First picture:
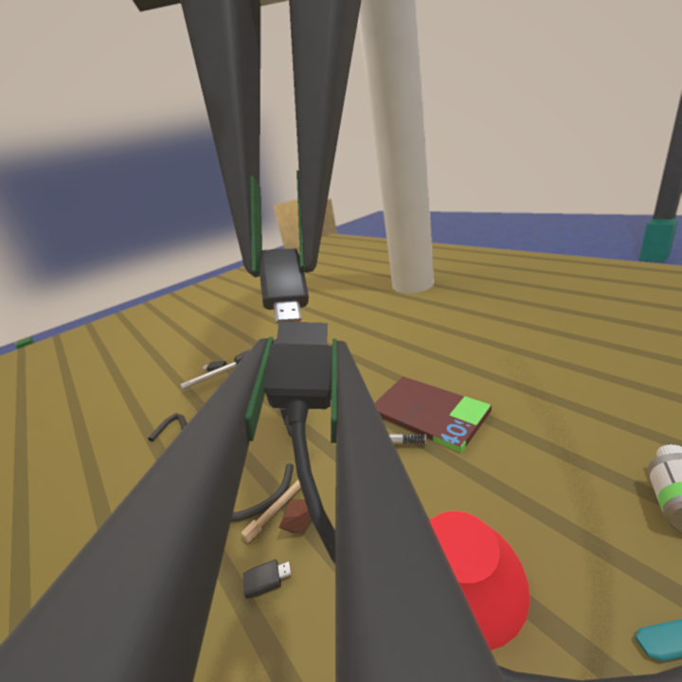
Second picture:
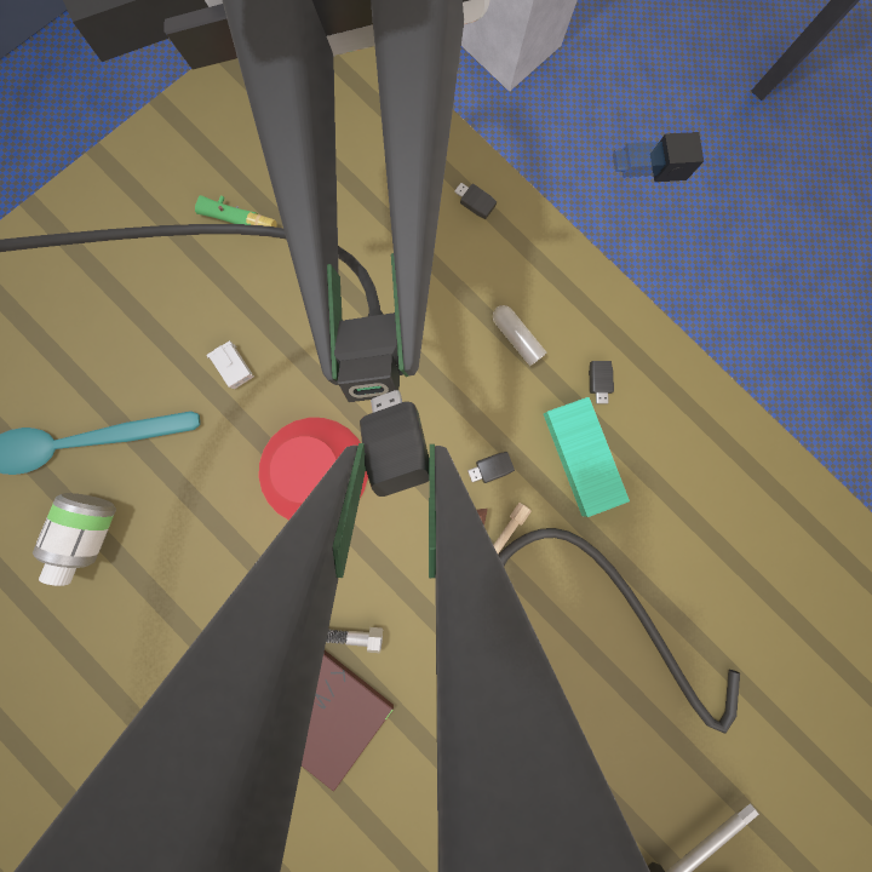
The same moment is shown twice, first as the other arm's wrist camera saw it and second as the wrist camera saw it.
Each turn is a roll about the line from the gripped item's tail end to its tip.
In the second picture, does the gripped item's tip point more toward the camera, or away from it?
Away
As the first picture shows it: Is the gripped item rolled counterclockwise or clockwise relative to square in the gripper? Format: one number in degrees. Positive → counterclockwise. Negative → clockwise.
-17.4
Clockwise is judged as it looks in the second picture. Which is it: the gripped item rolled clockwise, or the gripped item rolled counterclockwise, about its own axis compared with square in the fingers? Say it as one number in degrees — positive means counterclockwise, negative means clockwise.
17.4
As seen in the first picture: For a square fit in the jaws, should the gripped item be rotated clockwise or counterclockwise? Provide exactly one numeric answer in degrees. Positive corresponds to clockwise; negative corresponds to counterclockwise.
-17.4
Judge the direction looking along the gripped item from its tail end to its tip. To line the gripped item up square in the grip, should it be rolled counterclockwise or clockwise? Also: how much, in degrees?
Clockwise, 17.4°
